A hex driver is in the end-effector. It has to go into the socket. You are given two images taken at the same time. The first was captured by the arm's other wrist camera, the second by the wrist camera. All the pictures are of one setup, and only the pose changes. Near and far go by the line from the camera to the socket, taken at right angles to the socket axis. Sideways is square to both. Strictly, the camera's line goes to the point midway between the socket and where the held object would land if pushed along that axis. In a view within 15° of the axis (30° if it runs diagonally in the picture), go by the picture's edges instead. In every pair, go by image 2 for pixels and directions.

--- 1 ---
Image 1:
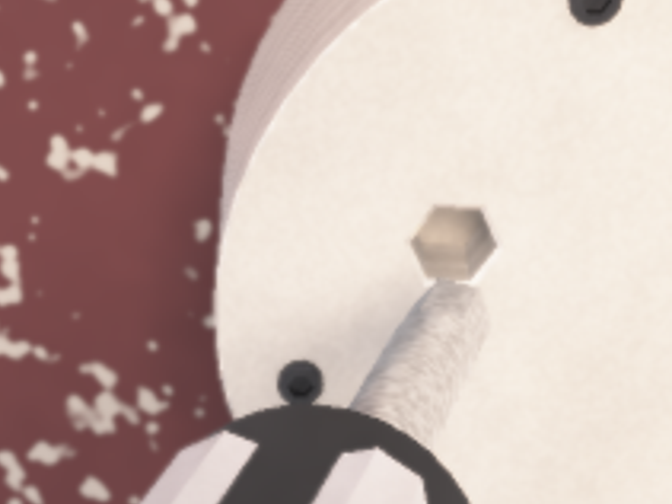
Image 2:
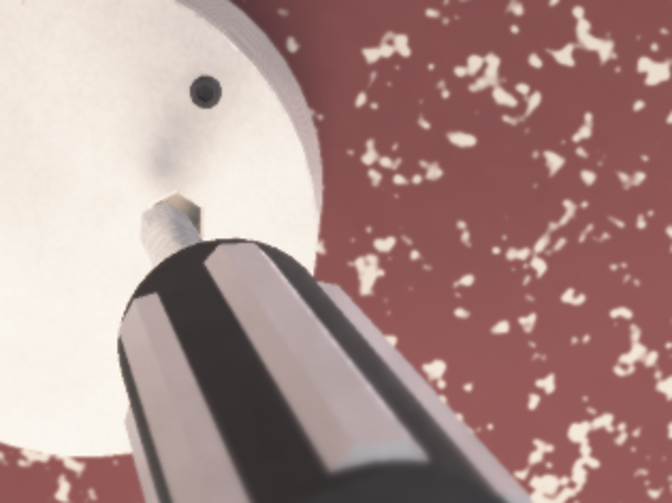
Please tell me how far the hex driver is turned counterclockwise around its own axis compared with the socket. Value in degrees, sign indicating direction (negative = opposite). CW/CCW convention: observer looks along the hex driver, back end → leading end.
-4
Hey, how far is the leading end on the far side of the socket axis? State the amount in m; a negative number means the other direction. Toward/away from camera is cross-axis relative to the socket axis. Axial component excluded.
-0.0016
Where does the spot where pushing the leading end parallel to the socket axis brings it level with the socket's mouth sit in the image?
(173, 207)

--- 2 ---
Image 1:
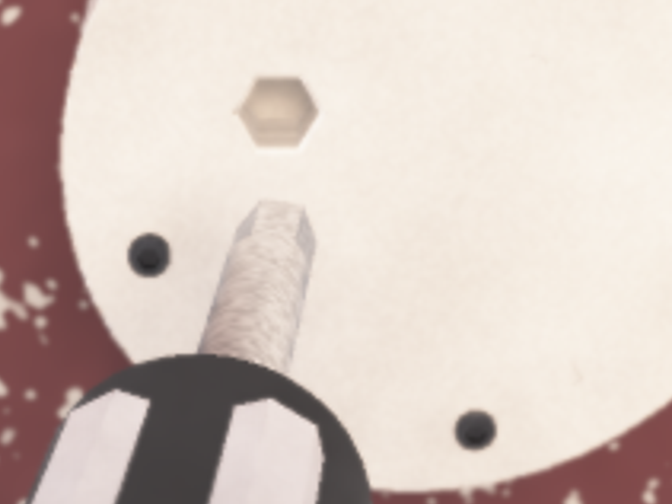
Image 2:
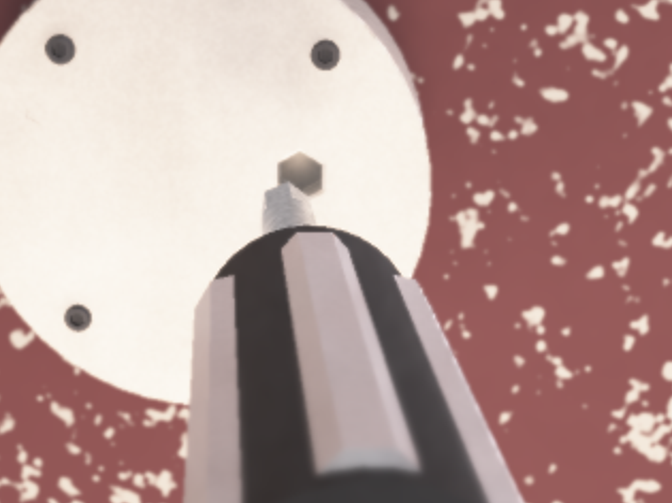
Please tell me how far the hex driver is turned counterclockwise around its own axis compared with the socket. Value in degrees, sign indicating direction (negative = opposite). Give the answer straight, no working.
-8
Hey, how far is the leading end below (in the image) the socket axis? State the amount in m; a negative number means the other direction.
-0.0015
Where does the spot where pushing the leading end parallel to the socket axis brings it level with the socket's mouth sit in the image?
(294, 167)

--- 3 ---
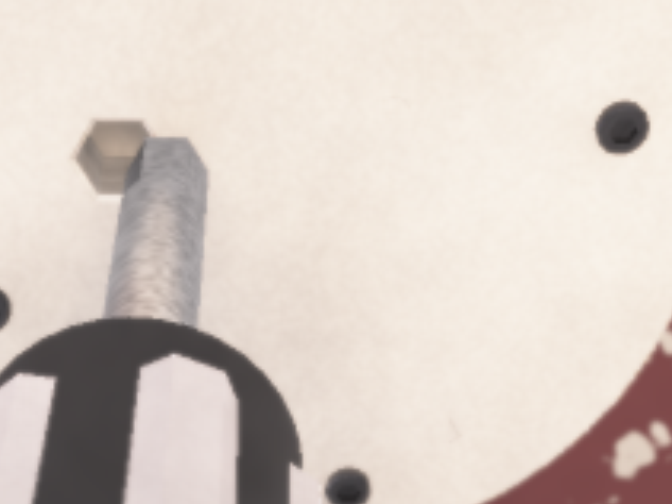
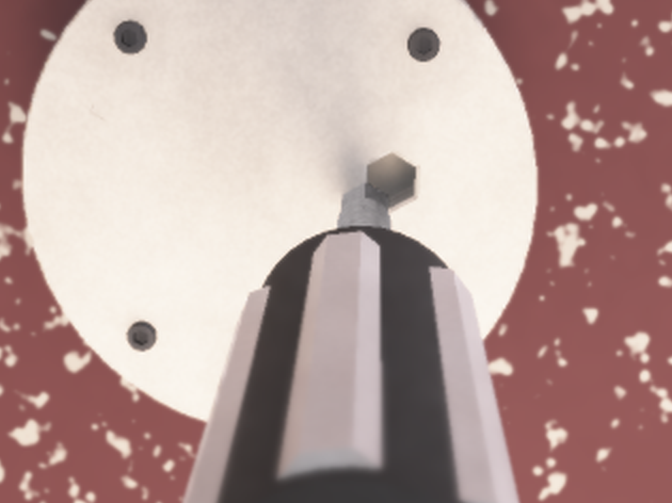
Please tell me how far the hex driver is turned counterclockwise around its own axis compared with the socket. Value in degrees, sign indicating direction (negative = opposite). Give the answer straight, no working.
1
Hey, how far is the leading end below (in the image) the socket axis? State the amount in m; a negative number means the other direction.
0.0030
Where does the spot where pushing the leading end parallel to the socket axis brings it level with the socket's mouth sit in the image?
(365, 201)

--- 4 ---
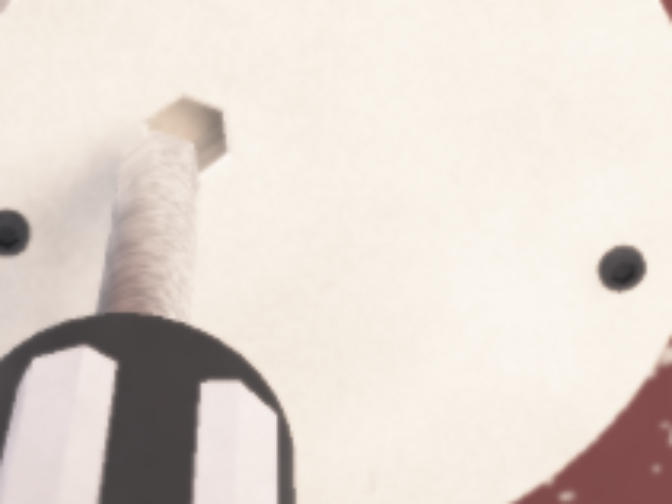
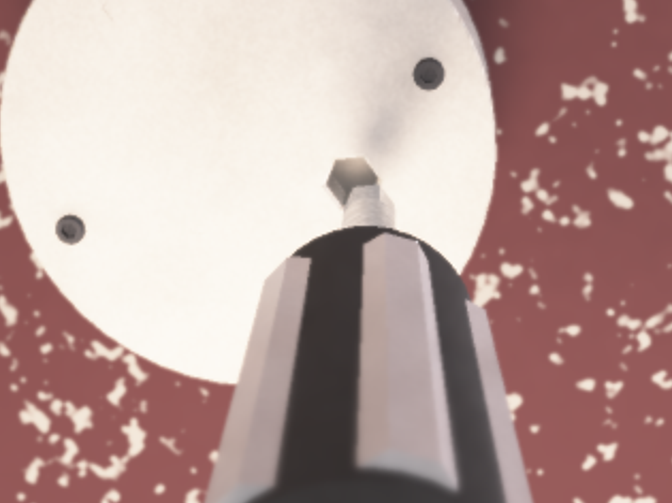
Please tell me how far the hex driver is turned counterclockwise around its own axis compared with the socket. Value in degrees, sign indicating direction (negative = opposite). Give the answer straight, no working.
0
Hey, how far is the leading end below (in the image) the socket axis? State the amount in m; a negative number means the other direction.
0.0010
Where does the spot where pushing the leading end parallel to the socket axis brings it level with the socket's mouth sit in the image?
(374, 188)

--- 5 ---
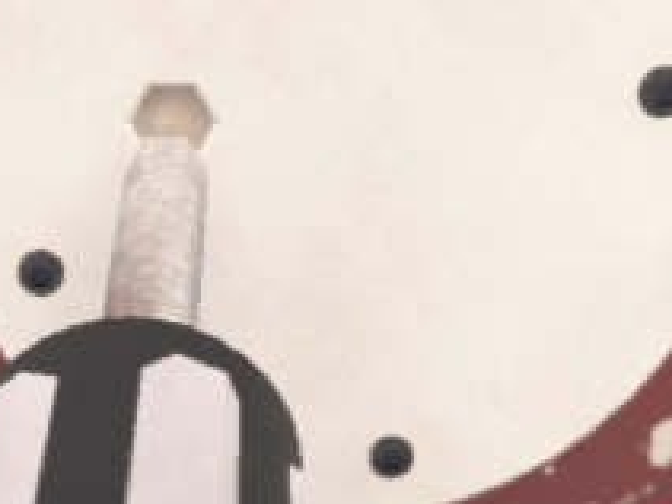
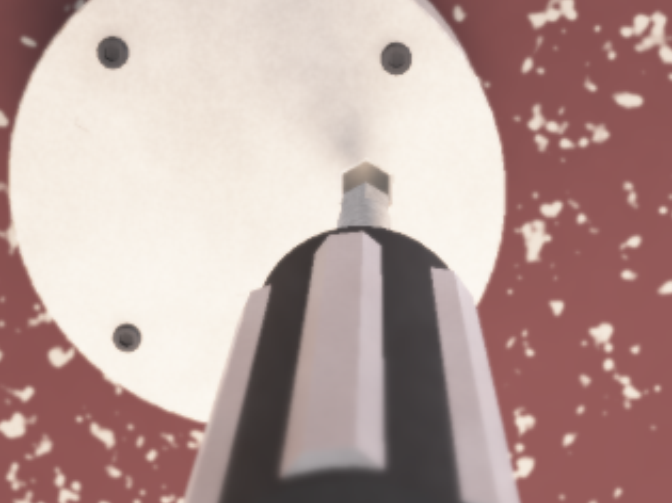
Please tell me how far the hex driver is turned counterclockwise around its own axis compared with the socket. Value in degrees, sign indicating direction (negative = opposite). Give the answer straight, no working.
0
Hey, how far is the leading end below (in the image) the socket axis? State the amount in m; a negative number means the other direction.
0.0000
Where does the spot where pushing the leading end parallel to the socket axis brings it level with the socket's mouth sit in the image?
(365, 188)

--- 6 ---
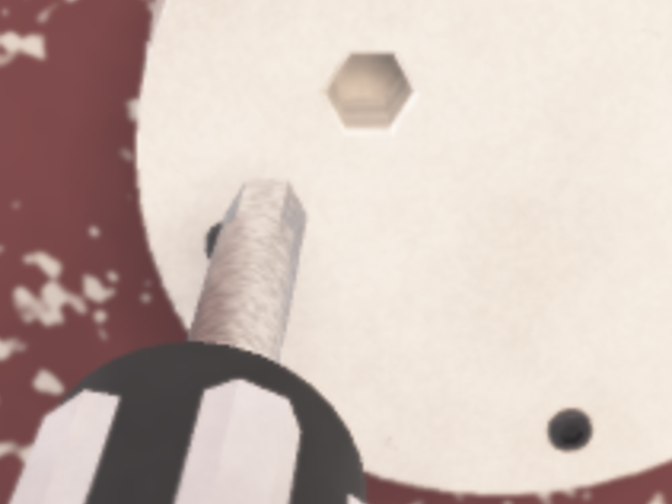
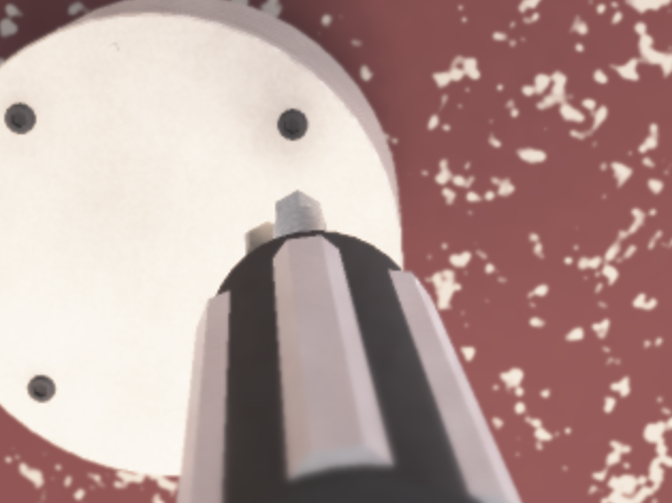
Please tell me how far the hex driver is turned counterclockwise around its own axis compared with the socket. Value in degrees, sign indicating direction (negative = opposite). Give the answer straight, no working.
0
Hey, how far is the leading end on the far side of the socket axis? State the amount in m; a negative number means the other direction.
-0.0105
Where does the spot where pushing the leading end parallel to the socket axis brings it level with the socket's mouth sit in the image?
(302, 189)
